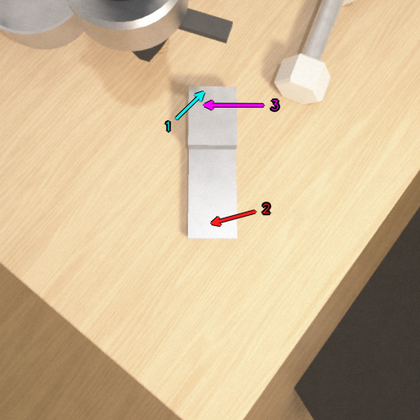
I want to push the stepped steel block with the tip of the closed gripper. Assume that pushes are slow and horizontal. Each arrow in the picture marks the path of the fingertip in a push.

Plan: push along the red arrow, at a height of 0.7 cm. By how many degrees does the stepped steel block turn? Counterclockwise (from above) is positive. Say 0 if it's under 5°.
-18
